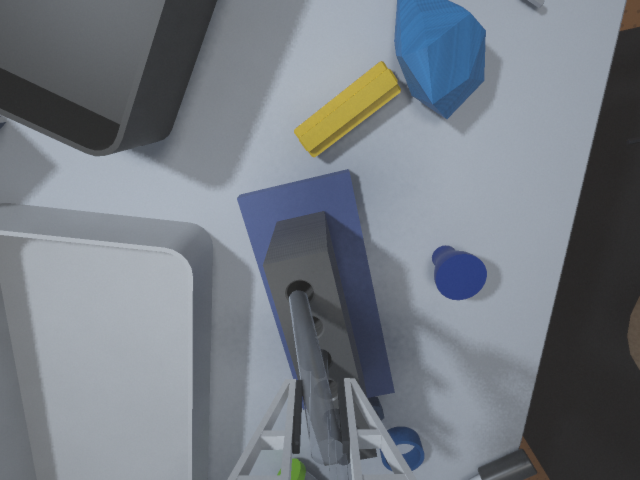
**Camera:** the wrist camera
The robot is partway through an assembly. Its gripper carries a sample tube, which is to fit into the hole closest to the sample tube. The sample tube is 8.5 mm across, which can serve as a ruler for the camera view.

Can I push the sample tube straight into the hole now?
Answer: Not yet. Swing the sample tube's tail end 8 degrees to the left, pivoting on its tip. Then slide it straight in.

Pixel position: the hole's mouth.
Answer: (300, 293)

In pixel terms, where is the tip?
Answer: (298, 297)

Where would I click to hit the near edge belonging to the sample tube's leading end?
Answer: (298, 290)

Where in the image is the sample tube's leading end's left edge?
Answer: (289, 297)

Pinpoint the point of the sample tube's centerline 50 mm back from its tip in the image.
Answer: (312, 370)

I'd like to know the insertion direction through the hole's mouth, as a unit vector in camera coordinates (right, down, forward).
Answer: [0.00, -0.35, 0.94]

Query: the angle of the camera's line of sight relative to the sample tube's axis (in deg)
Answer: 29 degrees

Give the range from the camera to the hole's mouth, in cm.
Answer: 18.0 cm

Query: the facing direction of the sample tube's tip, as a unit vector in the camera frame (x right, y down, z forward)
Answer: [-0.13, -0.35, 0.93]

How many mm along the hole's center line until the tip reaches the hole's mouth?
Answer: 5 mm

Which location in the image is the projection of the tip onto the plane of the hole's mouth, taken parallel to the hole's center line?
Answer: (298, 292)

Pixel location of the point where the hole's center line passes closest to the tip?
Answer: (299, 298)

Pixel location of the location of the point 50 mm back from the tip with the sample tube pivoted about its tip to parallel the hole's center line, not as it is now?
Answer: (291, 371)
